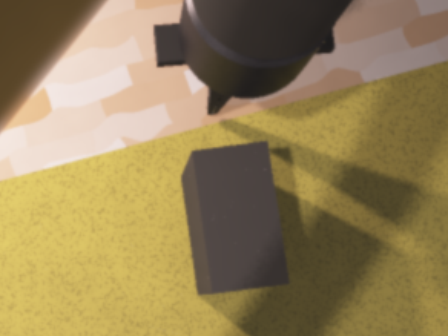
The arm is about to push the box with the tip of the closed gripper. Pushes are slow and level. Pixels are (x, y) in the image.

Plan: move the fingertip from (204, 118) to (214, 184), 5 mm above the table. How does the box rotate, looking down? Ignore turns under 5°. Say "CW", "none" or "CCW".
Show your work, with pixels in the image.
In the image, it goes mostly down.
The center of mass is at (229, 224). Projected to the push's height, it's at (221, 230).
The push's line passes through the center of mass.
Pushing down, through the center of mass, slides it with almost no turn.
Answer: none
